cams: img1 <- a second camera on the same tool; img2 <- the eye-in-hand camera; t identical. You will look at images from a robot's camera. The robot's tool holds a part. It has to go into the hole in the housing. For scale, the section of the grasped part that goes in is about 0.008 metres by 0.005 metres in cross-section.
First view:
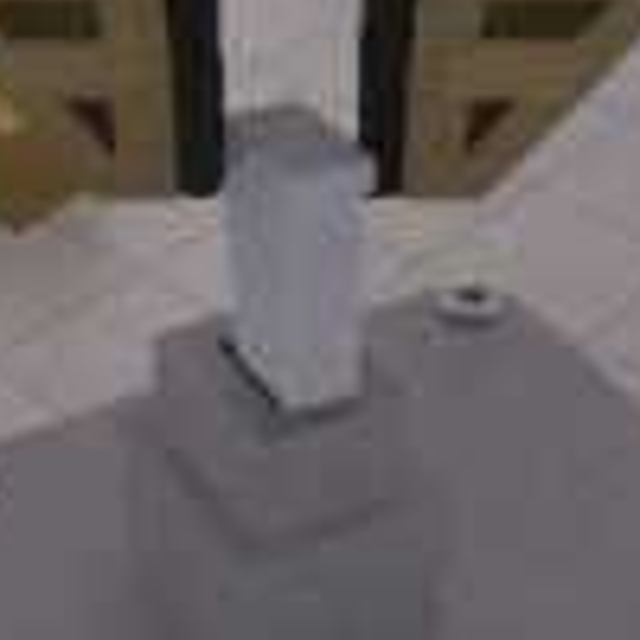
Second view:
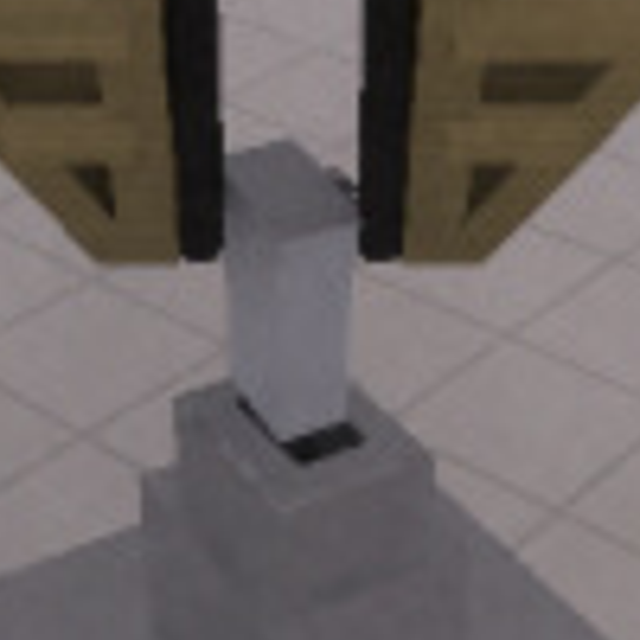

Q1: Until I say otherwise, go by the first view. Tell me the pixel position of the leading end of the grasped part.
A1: (295, 373)

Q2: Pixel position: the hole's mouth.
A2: (280, 362)

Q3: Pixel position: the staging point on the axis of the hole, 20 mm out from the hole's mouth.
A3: (281, 80)

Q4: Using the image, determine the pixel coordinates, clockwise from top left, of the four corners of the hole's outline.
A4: (212, 341), (283, 317), (351, 384), (278, 411)

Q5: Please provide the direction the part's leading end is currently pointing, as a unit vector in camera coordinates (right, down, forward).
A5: [0.01, 0.81, 0.58]

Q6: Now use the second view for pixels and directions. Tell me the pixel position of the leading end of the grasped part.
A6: (285, 397)

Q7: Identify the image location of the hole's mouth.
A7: (300, 421)

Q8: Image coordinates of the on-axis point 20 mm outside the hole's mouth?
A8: (299, 136)

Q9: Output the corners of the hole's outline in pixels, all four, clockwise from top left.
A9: (232, 401), (302, 377), (370, 441), (298, 468)

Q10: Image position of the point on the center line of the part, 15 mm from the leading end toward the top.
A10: (287, 203)

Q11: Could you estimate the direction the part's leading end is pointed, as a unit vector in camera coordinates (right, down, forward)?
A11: [-0.01, 0.70, 0.71]

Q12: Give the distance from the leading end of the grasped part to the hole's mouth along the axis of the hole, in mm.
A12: 0.6 mm

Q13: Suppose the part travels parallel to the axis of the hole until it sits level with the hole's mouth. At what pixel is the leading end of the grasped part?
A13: (286, 404)

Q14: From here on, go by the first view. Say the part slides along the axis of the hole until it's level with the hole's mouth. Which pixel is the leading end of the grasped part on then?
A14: (295, 380)

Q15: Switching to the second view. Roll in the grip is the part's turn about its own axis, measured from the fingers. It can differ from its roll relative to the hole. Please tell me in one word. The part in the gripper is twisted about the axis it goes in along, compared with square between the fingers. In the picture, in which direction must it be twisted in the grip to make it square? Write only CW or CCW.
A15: CW

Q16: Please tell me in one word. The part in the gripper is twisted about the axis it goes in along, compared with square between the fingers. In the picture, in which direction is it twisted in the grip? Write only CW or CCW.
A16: CCW

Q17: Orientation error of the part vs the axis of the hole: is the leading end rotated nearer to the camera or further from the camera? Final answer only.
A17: Further

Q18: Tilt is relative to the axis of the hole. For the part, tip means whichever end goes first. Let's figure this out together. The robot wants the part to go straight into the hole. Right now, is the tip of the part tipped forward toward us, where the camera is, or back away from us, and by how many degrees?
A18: Back away from us, 6 degrees.

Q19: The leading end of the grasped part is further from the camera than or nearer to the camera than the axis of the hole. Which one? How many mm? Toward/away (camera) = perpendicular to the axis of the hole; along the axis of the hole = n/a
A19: Further, 1.9 mm

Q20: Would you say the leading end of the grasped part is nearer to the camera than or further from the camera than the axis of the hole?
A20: Further

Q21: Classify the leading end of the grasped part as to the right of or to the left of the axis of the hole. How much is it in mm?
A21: Left, 0.9 mm
